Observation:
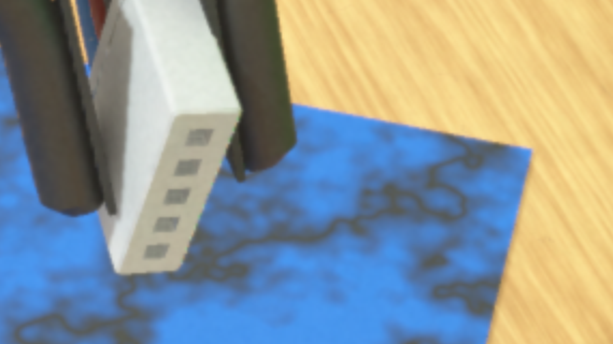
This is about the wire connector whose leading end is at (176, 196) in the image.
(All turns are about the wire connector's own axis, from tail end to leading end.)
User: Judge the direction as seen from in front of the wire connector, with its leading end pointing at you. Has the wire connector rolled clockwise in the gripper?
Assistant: Yes
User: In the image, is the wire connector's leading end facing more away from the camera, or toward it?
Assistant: Toward
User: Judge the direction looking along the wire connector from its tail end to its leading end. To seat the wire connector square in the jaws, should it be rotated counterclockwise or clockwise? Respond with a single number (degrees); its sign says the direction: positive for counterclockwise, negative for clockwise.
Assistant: -18.4
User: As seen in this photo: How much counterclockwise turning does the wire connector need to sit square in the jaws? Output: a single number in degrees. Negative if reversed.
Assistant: 18.4
